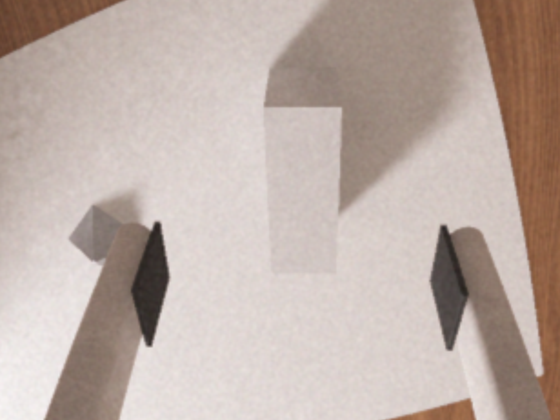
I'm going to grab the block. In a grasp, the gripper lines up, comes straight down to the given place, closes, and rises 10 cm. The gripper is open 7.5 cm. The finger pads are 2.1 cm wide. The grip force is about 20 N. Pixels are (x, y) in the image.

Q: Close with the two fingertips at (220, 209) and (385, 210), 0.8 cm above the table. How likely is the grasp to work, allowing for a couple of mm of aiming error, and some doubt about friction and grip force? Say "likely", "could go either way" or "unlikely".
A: likely
